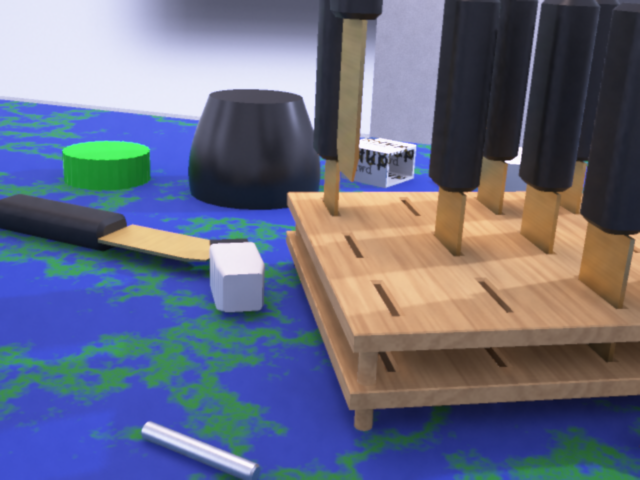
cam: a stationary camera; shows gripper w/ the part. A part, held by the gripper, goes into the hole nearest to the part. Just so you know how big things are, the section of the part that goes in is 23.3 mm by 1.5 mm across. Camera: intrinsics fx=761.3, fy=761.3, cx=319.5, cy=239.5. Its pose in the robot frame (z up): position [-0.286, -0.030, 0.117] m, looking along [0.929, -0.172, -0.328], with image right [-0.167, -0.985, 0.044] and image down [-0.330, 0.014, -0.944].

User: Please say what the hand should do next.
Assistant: Twist the part 3° clockwise, as seen from its tail end. Shift the part 4.1 mm to the right and 6.8 mm toward the viewer. Then slide it straight in.

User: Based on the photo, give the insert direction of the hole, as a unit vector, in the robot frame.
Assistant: [0.00, 0.00, -1.00]

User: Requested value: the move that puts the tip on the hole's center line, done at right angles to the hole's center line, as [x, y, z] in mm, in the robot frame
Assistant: [-7.5, -2.5, 0.0]

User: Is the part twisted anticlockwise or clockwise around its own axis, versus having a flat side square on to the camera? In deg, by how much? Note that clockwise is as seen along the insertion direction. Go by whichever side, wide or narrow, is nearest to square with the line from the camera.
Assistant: Anticlockwise, 15°

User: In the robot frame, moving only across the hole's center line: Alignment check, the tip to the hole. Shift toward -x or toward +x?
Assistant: -x

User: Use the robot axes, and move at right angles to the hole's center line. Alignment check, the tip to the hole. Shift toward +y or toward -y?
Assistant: -y
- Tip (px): (346, 175)
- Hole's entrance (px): (354, 244)
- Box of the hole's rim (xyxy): [343, 233, 365, 257]
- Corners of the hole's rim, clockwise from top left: (343, 233), (350, 233), (365, 257), (358, 257)
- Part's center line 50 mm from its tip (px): (354, 22)
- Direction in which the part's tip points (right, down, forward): [-0.04, 0.94, 0.33]
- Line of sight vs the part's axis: 76°
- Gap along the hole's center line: 22.3 mm
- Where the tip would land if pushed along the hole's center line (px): (342, 237)
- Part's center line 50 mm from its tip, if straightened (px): (354, 22)
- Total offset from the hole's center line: 7.9 mm
